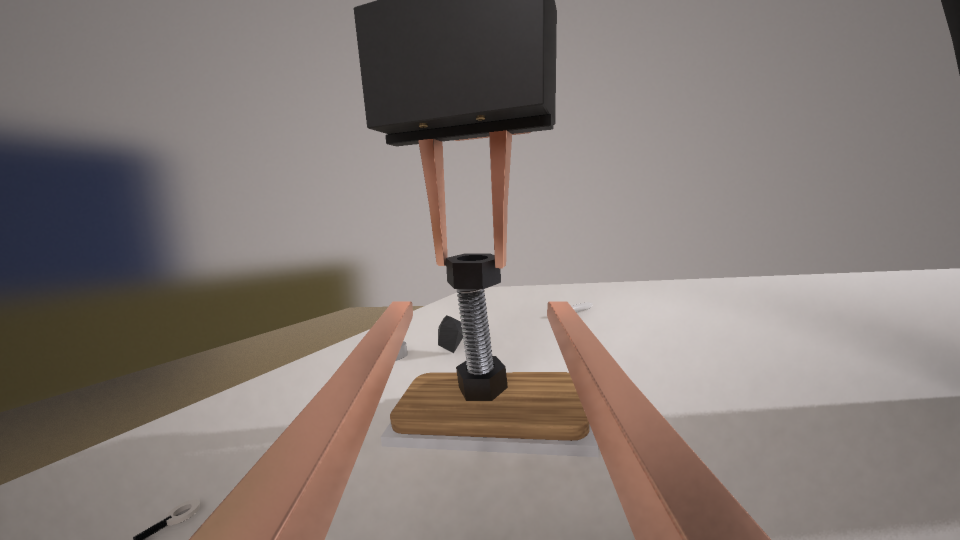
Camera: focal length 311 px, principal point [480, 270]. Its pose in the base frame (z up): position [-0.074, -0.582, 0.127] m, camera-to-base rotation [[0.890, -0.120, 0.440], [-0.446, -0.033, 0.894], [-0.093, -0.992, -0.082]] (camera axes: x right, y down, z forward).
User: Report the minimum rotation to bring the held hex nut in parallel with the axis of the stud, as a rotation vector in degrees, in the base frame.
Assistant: [-3, -3, -1]

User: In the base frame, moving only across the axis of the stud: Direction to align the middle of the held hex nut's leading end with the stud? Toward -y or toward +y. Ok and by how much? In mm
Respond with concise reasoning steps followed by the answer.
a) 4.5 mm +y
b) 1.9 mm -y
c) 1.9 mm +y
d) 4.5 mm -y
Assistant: Move to the right ≈ -2.8 mm, along [0.91, -0.41, 0.03]
Move away from the viewer ≈ 3.7 mm, along [0.40, 0.91, 0.12]
y: -2.8 × -0.41 + 3.7 × 0.91 = 4.5 mm
Answer: a

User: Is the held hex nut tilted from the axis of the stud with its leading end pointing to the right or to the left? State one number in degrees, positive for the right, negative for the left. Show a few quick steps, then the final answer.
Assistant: Leading end at [473, 282]
10 mm back along its center line: [473, 268]
If it were straight, that would be at [471, 268]
The difference has a component of 1.1 px to the right
At about 1.5 px/mm, that's 1.1 / 1.5 = 0.7 mm
Its rear end leans asin(0.7 / 10) = 4° that way, so its leading end points to the left
Answer: -4

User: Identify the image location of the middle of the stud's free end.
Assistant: [470, 287]

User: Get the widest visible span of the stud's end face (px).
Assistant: 26

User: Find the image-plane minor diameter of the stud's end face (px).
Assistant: 7

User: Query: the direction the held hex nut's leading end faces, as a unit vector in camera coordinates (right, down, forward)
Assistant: [0.04, 0.97, 0.23]

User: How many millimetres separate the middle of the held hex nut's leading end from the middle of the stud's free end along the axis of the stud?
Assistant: 3.9 mm

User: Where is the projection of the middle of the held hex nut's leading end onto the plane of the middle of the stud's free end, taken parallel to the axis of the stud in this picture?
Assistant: [474, 288]

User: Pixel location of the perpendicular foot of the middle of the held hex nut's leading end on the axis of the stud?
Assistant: [469, 281]
